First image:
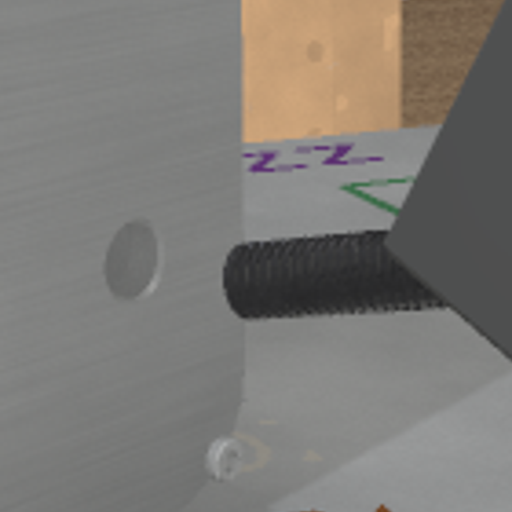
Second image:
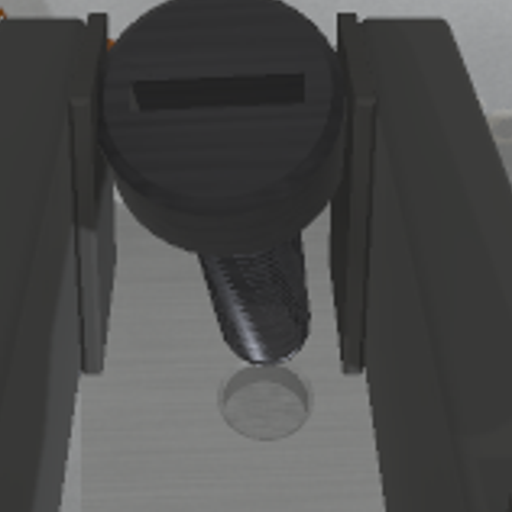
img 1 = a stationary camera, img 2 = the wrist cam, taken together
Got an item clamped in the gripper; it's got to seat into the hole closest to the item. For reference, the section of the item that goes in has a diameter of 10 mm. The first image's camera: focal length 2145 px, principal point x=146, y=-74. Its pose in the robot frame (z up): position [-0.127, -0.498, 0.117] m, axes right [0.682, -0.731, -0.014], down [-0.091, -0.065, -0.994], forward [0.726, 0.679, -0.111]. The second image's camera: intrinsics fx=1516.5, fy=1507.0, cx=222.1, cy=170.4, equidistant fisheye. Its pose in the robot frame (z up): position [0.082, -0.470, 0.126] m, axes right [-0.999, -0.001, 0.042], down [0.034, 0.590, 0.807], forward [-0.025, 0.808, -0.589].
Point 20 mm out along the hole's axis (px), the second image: x=270, y=313
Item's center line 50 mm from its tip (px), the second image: x=226, y=136
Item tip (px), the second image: x=266, y=324
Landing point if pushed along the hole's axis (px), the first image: x=137, y=256
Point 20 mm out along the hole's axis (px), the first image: x=251, y=288
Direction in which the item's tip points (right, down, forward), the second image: [0.09, 0.39, 0.92]
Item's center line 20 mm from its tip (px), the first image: x=377, y=271
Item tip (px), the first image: x=244, y=281
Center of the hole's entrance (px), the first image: x=135, y=261

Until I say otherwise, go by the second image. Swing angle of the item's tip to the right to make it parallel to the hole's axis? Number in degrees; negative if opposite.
-4
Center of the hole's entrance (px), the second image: x=265, y=397

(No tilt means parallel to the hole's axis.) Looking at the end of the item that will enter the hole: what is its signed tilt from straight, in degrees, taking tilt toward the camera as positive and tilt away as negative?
-13°

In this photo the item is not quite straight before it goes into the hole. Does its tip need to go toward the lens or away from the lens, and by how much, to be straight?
Toward the lens, 13°
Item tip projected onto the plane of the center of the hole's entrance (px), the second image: x=262, y=401

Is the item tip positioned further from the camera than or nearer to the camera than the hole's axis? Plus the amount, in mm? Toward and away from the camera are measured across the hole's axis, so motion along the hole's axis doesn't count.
Nearer, 0.6 mm

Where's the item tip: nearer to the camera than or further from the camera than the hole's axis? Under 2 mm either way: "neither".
neither

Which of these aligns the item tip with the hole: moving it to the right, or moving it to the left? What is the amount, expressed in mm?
Right, 0.4 mm
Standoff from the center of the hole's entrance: 18.5 mm
